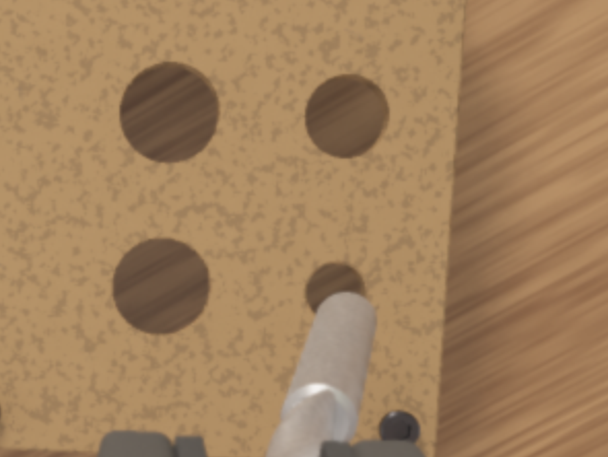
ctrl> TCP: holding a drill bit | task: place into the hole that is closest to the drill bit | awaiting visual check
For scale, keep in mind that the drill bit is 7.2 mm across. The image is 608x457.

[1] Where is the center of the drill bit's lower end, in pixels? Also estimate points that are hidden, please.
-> (346, 319)
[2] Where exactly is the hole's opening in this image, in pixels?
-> (336, 292)
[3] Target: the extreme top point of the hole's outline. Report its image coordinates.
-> (337, 263)
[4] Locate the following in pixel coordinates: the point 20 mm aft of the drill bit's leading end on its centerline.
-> (331, 372)
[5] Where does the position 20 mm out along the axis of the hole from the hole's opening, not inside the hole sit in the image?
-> (366, 294)
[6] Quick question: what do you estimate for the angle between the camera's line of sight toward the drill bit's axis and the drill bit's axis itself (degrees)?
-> 17
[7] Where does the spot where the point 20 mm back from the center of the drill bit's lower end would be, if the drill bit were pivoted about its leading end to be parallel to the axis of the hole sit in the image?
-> (383, 325)
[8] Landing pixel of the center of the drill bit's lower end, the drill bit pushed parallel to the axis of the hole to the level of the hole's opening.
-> (313, 314)
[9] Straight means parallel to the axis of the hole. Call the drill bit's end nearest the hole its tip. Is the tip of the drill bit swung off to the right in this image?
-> Yes.
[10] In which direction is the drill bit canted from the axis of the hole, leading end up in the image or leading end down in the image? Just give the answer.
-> Up
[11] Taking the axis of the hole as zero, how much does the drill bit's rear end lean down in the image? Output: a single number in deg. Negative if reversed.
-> +15
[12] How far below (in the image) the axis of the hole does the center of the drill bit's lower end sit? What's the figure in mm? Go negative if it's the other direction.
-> +3.0
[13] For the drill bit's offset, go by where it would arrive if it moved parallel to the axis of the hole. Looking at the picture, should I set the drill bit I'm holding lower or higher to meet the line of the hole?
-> higher
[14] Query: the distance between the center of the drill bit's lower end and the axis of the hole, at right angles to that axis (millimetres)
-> 4.3
